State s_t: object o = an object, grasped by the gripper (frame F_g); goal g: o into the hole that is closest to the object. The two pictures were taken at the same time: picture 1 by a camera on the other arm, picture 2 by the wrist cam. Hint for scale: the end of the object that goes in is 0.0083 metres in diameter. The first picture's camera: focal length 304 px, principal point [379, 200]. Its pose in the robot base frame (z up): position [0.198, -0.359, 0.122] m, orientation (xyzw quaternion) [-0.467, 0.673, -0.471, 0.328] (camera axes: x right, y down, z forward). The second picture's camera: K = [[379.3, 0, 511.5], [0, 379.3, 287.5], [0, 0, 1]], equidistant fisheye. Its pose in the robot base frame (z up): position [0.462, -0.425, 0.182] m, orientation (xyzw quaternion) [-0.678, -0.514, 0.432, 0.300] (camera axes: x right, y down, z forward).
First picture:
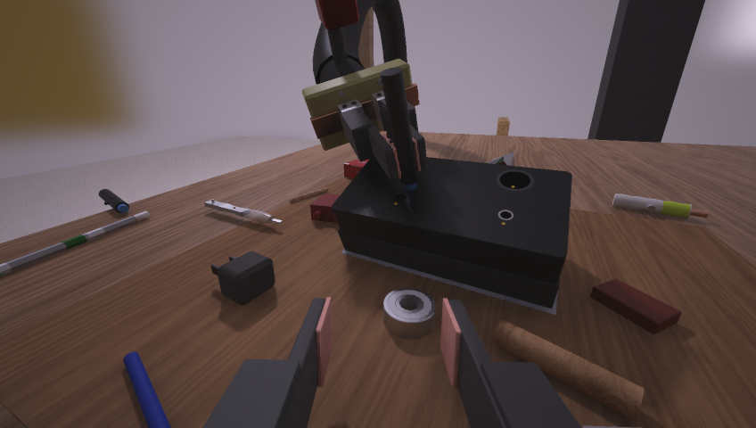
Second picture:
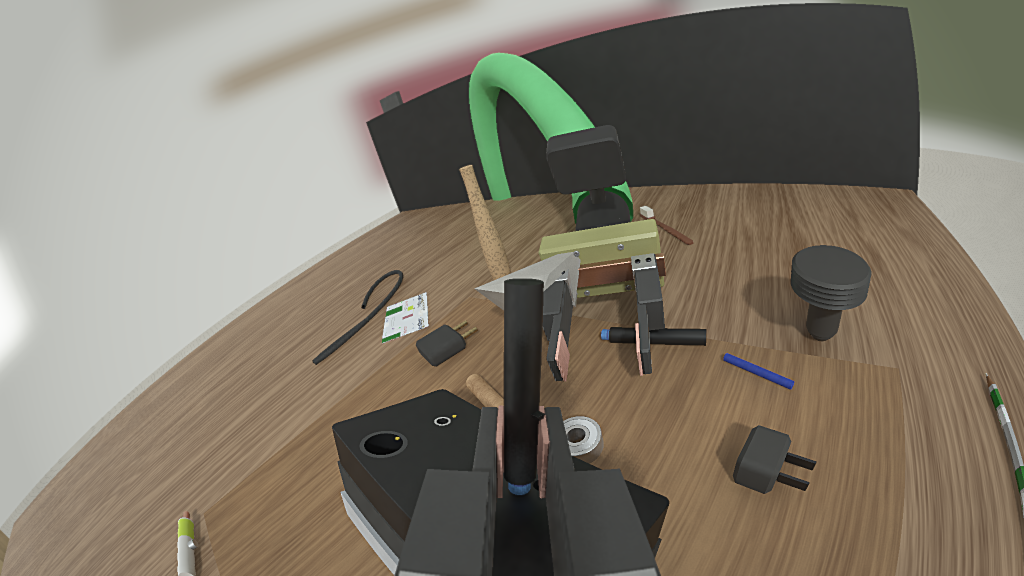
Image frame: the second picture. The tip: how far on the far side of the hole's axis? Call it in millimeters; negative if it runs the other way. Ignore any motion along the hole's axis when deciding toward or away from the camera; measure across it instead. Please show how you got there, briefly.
The second picture: tip at [519, 488], hole at [544, 484]
The first picture: tip at [410, 186], hole at [400, 196]
Let g be the gap along the axis, d the offset away from the second picture's camera, and s the offset to the right in the second picture
s ≈ -9.6 mm
In the second picture it looks -2.1 mm out along the axis: 0.76 g + 0.65 d + 0.03 s = -2.1
In the first picture it looks 5.5 mm out along the axis: 0.77 g - 0.63 d - 0.12 s = 5.5
Solving: g = 1.7 mm, d = -4.8 mm
Final answer: -4.8
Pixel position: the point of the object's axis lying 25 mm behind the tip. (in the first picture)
[405, 156]
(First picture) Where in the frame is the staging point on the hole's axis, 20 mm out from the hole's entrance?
[395, 173]
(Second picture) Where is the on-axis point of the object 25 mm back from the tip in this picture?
[520, 435]
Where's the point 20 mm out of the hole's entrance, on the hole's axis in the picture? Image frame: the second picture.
[546, 443]
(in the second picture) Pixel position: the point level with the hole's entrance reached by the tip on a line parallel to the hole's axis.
[519, 491]
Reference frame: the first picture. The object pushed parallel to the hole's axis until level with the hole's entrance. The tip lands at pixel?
[410, 188]
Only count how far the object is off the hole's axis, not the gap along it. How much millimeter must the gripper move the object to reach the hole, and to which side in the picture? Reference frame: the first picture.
8.3 mm to the left
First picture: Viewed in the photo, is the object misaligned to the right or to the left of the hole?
Right
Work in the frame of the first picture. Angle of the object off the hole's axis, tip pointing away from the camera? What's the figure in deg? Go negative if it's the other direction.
0
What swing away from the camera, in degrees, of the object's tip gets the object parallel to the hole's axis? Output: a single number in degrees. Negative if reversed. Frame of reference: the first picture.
0
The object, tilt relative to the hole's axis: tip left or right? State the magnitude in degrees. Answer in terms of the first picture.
1 degree right
